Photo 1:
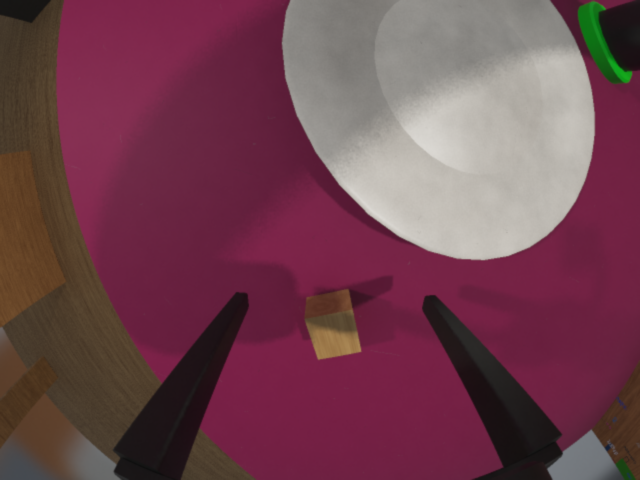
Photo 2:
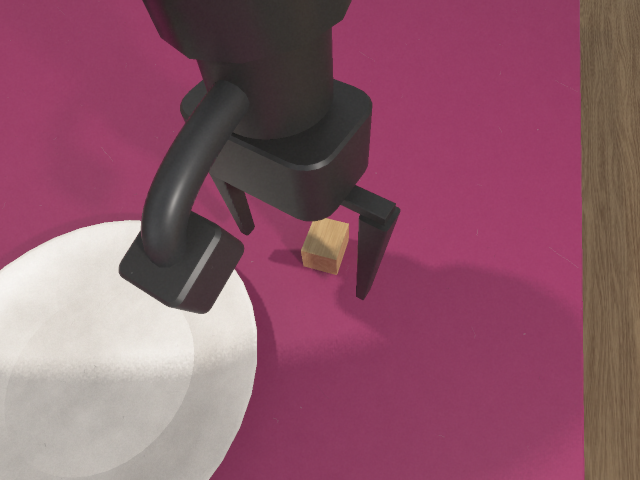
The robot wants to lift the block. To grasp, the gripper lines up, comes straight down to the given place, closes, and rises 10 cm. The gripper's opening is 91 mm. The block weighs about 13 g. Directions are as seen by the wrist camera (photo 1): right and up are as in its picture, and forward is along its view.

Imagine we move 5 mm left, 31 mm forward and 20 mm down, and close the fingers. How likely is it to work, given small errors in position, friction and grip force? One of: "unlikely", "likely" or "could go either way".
likely

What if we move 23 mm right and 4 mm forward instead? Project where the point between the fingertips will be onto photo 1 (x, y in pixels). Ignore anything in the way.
(380, 300)

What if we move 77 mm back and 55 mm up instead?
(364, 125)

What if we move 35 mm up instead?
(338, 233)
